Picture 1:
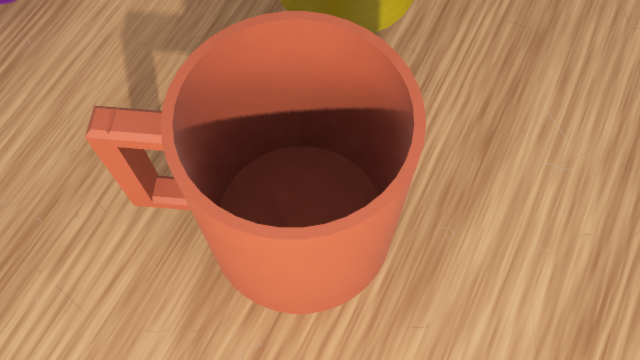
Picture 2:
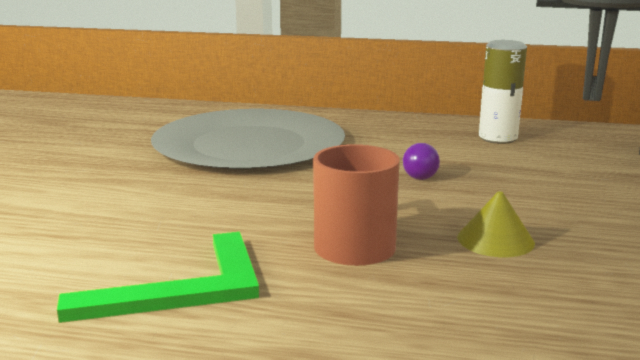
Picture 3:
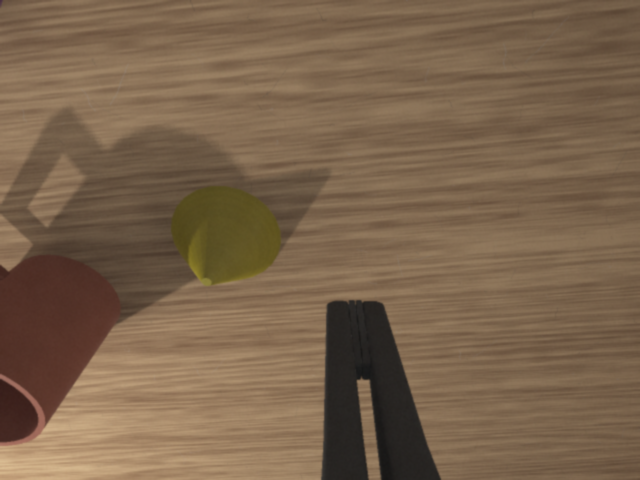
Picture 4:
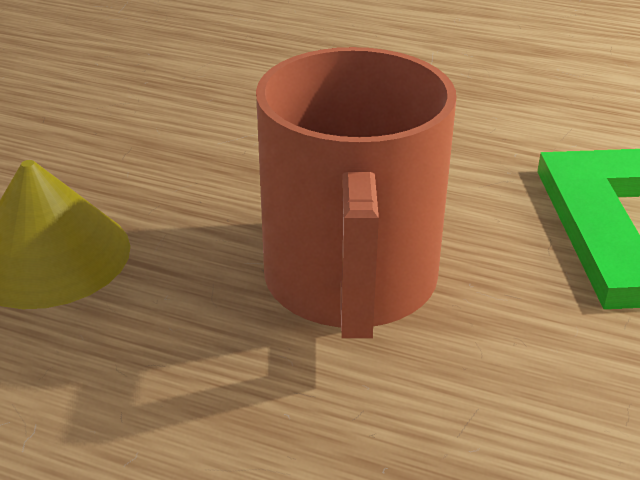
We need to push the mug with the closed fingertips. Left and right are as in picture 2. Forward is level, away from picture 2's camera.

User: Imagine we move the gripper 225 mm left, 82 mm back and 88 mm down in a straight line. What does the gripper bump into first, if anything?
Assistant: The mug
